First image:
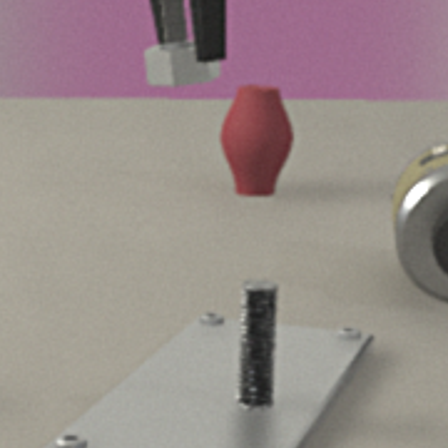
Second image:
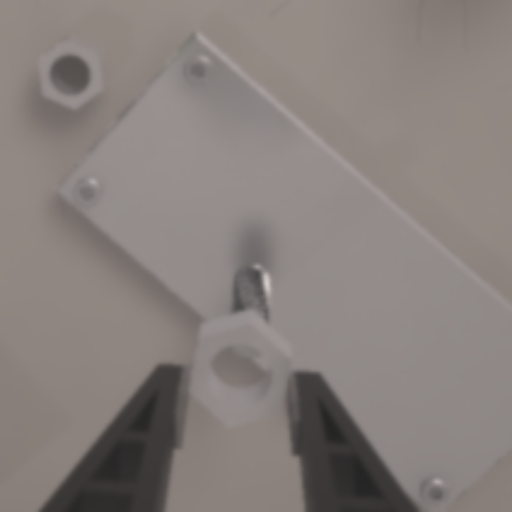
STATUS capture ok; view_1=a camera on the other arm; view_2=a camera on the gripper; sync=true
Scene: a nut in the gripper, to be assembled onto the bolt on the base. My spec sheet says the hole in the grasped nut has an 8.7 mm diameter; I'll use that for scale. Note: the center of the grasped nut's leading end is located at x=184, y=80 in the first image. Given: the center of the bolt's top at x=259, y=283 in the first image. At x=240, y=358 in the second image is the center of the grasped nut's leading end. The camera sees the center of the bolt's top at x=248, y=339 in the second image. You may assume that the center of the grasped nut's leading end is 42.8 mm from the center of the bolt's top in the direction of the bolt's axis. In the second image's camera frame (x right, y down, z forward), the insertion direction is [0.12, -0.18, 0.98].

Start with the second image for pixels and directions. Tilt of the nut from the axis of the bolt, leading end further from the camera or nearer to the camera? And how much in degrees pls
further, 7.7 deg
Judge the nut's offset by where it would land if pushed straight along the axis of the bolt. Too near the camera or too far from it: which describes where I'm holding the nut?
Too near the camera.
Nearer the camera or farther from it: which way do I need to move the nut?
Farther from it.
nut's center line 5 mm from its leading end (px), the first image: x=182, y=55
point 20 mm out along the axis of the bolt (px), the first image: x=263, y=189
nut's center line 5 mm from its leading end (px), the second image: x=239, y=371
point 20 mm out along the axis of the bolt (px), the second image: x=245, y=395
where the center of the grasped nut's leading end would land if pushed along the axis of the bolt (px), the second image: x=248, y=245
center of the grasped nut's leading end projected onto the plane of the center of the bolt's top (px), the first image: x=179, y=290
